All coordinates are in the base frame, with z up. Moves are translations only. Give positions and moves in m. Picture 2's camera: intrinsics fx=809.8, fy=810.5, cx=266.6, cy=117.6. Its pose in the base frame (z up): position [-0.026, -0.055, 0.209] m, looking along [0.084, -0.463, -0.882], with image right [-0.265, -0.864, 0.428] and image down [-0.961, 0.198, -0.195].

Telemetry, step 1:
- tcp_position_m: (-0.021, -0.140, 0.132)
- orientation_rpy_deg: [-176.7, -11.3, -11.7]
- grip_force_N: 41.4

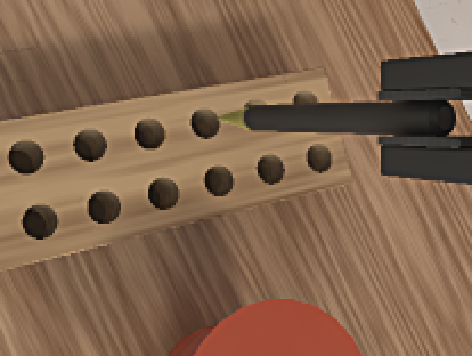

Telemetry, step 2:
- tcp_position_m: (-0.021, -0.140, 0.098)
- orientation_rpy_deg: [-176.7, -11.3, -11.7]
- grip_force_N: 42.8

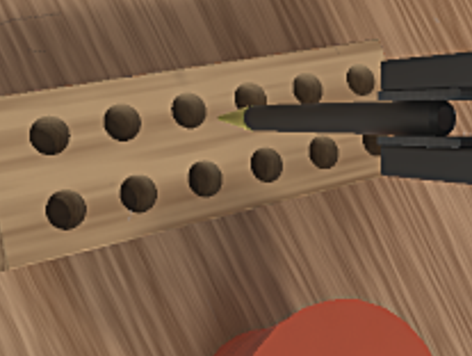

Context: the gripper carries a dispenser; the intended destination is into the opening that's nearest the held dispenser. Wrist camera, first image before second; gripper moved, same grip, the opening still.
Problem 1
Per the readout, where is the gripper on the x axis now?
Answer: -0.021
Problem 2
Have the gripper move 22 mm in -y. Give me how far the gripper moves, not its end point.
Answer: (0.000, -0.022, 0.000)
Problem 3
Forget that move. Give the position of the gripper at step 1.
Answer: (-0.021, -0.140, 0.132)
